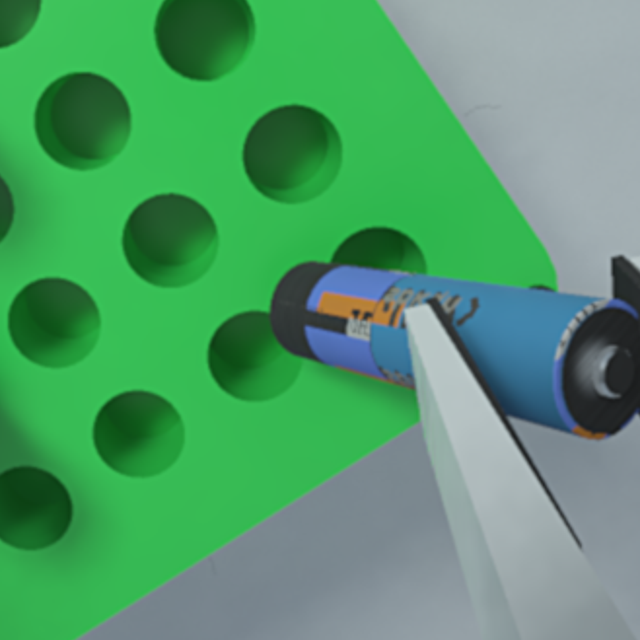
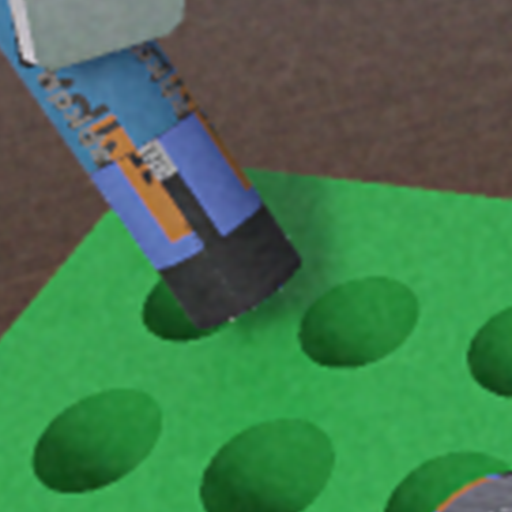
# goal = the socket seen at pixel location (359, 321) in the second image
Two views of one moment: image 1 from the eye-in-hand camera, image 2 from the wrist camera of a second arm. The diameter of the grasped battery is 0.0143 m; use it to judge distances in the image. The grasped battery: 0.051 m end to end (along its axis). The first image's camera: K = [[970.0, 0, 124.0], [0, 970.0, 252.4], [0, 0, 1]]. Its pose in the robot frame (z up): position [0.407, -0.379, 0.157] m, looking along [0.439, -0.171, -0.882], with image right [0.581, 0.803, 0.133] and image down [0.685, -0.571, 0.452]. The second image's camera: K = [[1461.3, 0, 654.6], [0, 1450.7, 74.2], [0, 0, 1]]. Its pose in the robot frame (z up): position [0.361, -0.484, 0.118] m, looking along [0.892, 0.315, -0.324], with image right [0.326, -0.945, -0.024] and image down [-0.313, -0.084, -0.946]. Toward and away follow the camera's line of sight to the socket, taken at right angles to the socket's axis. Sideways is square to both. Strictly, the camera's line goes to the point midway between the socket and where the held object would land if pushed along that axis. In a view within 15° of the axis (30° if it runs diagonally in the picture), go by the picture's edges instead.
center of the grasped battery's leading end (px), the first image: (308,309)
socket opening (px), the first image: (254,356)
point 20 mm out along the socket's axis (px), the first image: (263,400)
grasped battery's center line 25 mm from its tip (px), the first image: (430,334)
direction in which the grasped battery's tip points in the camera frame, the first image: [-0.42, -0.07, 0.90]
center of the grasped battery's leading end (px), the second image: (251,294)
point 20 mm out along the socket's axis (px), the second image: (312,200)
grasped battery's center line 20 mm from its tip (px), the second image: (155,155)
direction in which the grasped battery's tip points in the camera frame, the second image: [0.48, 0.84, 0.23]
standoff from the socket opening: 6 mm
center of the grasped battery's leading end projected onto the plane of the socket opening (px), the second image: (265,326)
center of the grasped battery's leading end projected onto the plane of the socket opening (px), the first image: (304,300)

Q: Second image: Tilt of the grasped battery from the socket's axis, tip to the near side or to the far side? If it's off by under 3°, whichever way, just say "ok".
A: near side

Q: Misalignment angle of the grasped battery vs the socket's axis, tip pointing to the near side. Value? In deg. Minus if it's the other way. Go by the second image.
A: 28

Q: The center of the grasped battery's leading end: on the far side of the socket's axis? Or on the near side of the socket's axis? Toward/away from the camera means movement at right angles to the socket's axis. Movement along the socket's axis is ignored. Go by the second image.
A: far side

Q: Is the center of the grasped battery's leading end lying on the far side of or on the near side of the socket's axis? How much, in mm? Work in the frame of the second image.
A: far side, 6 mm

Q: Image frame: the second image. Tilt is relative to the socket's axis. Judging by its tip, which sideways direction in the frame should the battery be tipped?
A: Left
